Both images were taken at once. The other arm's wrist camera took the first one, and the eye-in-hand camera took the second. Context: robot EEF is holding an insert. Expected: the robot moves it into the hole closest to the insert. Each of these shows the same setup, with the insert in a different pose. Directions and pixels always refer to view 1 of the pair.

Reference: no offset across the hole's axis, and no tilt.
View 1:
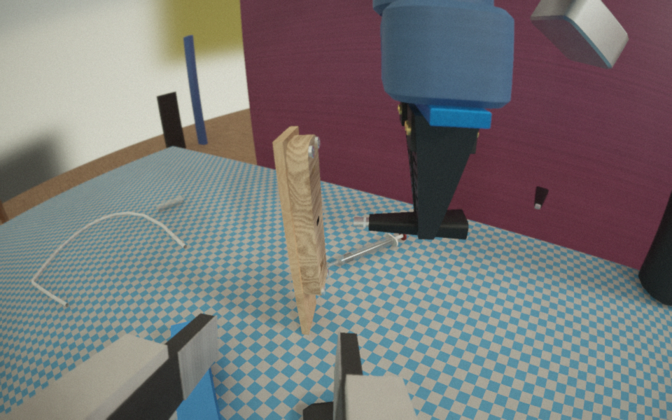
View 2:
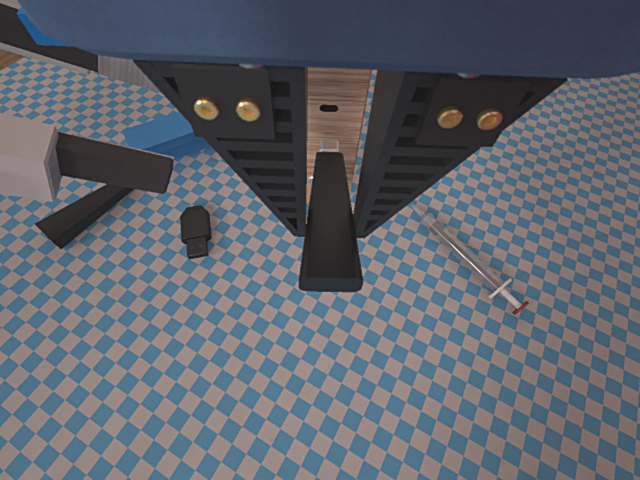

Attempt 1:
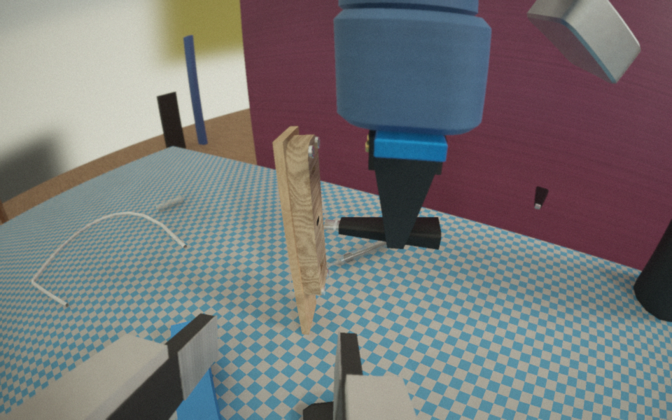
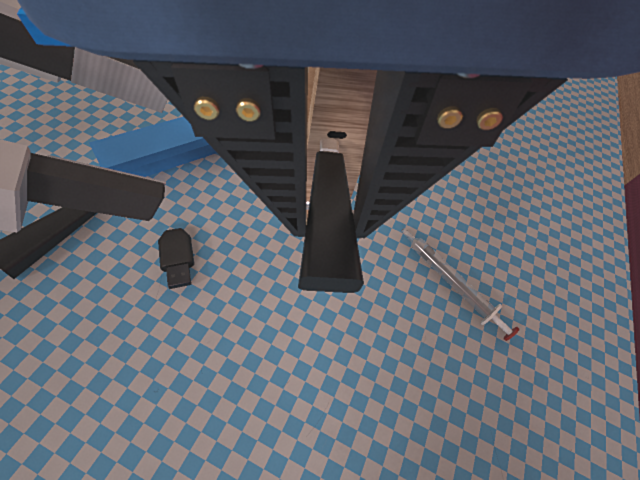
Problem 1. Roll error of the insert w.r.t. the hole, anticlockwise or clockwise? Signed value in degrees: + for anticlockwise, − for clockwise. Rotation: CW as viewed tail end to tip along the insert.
1

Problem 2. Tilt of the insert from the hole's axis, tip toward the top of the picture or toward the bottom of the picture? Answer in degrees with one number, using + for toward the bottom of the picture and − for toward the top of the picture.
-3

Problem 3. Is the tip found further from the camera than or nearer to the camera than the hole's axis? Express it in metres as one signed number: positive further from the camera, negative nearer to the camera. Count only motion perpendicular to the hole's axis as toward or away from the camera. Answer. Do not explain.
-0.0033

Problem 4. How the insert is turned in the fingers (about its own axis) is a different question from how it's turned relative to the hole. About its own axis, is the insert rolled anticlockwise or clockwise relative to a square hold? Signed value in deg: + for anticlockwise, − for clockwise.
-5

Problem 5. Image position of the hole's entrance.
(318, 221)

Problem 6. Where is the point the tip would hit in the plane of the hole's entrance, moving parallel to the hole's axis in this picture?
(316, 224)
